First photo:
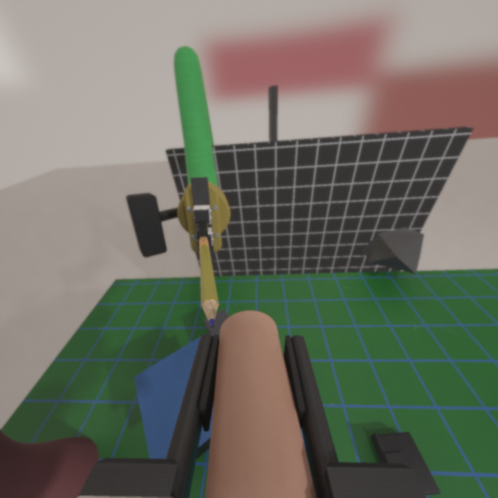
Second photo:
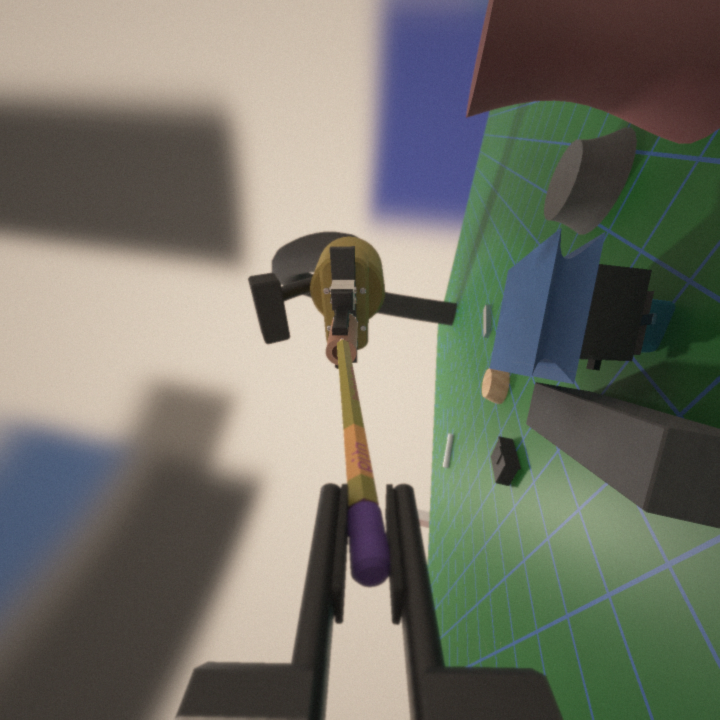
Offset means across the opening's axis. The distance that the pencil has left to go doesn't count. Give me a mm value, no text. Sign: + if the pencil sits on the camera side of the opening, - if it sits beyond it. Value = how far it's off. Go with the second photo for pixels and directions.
13.6
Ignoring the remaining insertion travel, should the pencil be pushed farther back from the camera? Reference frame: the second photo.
Yes.
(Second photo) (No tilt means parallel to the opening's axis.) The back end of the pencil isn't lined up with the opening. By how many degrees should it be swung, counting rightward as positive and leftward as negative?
-5°
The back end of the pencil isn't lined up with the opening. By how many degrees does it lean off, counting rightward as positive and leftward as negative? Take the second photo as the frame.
+5°
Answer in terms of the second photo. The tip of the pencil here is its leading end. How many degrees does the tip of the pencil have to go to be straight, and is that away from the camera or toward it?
11°, toward the camera
